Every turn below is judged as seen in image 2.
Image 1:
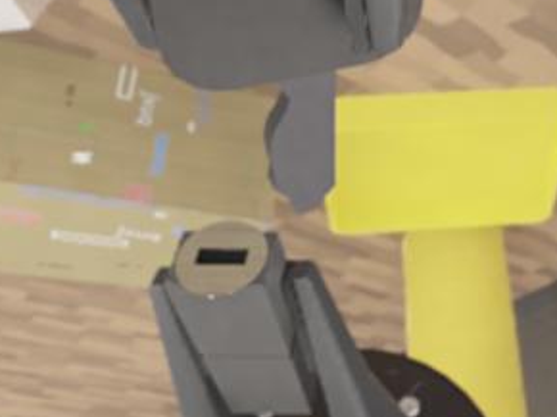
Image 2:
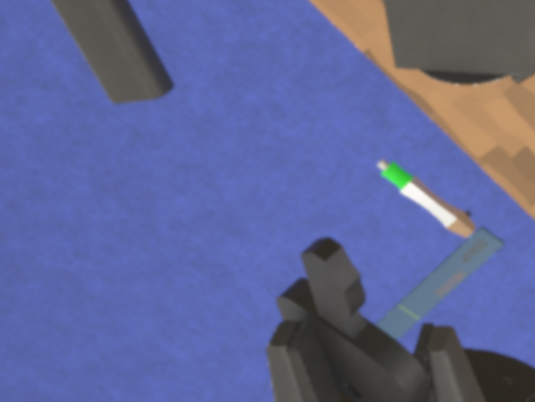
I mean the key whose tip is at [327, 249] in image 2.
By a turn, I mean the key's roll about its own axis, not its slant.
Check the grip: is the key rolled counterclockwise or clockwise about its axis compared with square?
clockwise
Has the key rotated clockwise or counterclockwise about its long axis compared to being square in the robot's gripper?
clockwise
